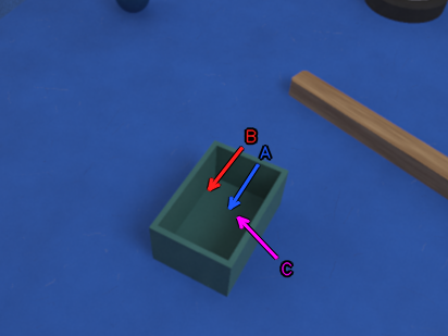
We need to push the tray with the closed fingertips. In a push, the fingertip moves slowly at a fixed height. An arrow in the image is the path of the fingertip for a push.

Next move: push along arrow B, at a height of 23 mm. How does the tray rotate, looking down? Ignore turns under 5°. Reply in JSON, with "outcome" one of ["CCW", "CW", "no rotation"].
{"outcome": "CCW"}
